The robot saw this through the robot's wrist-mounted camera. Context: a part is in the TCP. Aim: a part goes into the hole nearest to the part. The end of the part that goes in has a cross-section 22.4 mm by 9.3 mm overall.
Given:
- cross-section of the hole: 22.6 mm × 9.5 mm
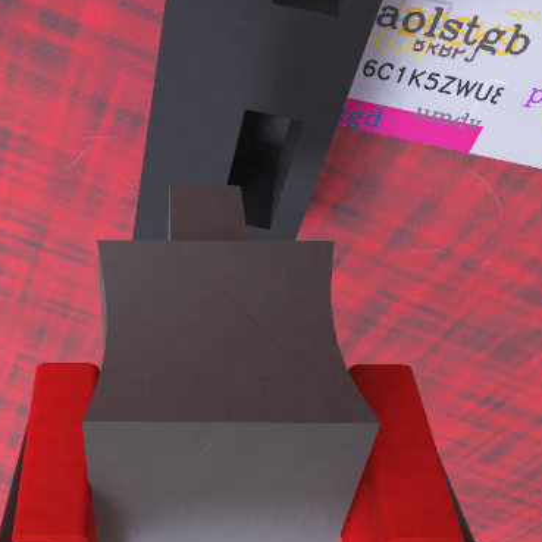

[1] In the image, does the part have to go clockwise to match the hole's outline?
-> Yes.
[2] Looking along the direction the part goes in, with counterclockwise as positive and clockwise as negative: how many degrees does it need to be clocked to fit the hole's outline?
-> -7°
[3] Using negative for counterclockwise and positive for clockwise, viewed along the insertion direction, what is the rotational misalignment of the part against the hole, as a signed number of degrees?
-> -7°
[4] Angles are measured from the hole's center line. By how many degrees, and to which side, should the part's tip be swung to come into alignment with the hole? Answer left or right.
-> 9 degrees, right
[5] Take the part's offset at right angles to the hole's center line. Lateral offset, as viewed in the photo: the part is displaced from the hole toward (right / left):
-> Left
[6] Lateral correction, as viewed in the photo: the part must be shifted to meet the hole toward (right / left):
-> Right
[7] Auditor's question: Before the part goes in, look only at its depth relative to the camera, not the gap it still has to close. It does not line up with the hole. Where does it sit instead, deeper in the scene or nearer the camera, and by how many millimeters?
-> Nearer the camera, 5 mm
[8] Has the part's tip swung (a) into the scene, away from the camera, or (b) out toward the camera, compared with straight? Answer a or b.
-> a
